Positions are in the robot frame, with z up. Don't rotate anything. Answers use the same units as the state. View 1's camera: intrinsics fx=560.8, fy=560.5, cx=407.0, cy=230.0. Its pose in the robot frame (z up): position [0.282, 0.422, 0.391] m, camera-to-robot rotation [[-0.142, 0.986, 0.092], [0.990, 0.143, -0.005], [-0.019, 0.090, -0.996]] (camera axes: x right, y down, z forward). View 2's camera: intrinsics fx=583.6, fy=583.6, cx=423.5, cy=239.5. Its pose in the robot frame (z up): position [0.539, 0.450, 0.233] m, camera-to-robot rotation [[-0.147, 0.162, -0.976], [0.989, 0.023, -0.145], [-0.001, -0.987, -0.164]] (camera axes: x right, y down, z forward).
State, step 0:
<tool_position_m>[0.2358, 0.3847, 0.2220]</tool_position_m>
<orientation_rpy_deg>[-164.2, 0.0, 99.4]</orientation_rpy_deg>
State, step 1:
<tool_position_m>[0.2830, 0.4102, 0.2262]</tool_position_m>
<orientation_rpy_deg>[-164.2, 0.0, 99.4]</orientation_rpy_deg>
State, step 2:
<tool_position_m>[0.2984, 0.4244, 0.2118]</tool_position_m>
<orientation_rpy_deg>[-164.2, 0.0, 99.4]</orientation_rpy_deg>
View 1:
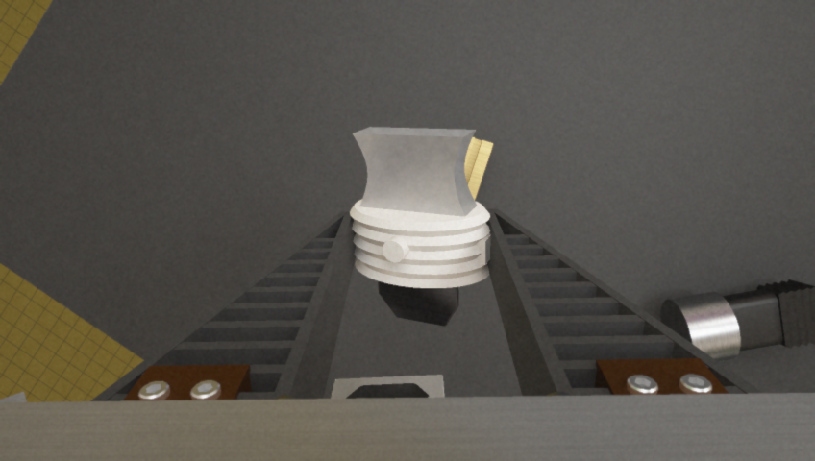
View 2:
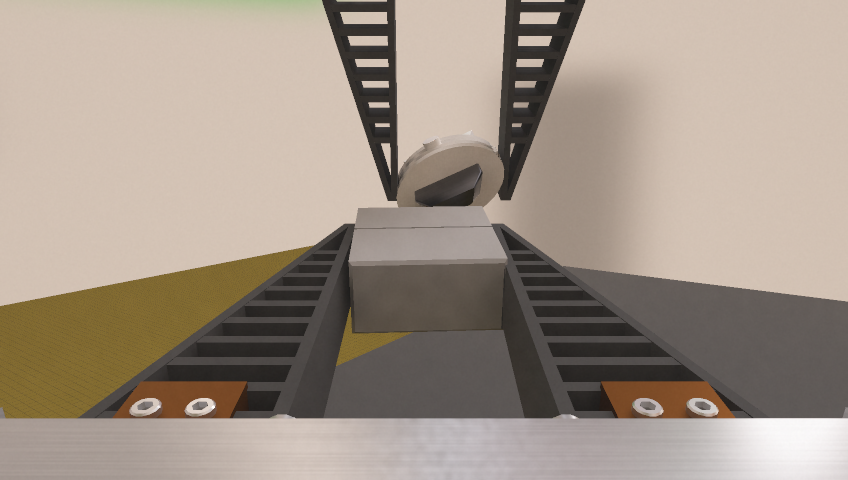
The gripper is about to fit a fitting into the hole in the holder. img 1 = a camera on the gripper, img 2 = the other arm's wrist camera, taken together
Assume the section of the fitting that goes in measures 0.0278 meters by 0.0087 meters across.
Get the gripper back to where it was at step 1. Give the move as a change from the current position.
[-0.0154, -0.0142, 0.0144]
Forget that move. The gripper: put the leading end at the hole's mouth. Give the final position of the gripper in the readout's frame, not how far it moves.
[0.3279, 0.4162, 0.2042]
